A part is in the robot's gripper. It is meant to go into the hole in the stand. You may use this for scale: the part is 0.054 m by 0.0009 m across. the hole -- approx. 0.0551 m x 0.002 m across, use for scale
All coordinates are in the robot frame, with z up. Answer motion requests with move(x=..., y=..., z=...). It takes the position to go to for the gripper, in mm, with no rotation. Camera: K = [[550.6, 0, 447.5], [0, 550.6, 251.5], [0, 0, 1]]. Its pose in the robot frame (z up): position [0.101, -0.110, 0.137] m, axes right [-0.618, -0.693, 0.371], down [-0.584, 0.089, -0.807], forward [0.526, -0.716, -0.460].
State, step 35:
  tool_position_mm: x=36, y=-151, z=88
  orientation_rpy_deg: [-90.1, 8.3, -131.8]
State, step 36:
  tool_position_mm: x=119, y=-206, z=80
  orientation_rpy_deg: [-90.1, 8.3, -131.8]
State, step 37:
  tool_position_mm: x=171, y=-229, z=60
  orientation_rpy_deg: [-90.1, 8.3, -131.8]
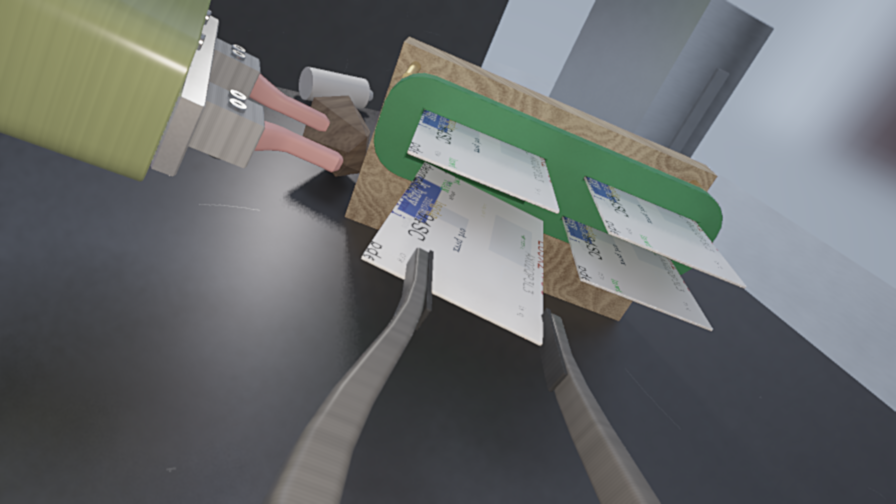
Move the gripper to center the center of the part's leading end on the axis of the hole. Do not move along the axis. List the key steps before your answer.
Now at x=171, y=-229, z=60
Move by x=5, y=5, z=-2
x: 171 + 5 = 176
y: -229 + 5 = -224
z: 60 - 2 = 58
=> move(x=176, y=-224, z=58)
